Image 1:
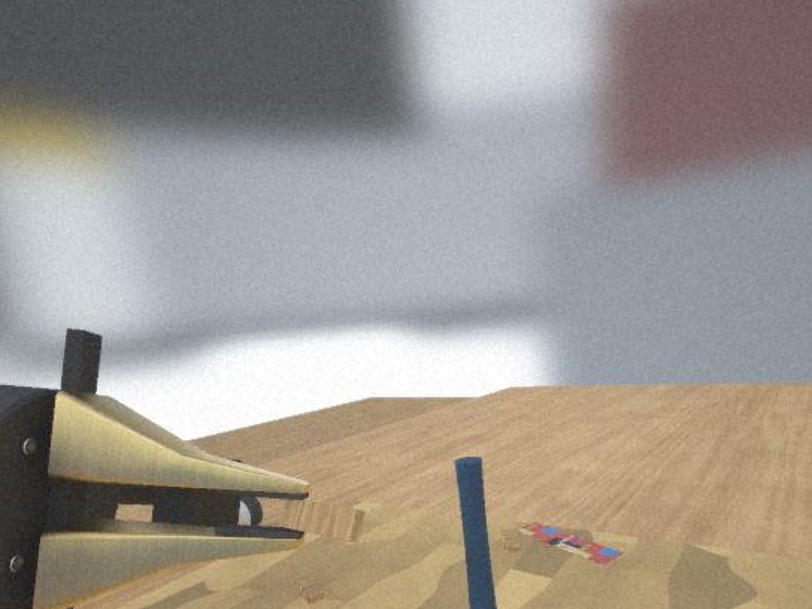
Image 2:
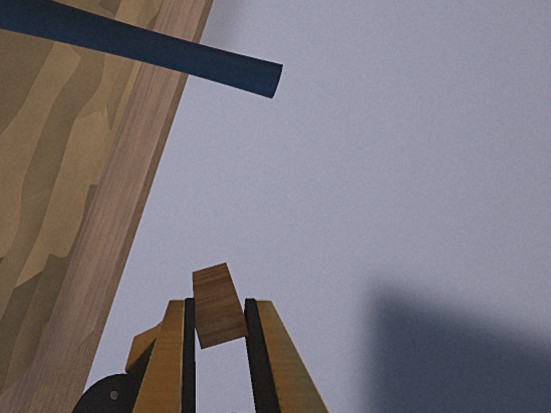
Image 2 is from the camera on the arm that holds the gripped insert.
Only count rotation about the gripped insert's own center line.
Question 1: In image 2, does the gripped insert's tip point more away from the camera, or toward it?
away
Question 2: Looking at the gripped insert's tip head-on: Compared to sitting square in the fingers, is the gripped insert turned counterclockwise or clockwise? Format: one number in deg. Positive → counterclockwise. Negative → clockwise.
-16
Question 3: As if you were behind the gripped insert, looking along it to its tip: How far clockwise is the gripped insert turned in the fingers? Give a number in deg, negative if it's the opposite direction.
-16
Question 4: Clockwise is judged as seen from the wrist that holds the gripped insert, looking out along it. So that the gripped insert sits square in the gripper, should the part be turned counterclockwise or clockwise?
clockwise
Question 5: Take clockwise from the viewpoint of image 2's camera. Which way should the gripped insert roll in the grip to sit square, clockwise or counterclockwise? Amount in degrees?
clockwise, 16°
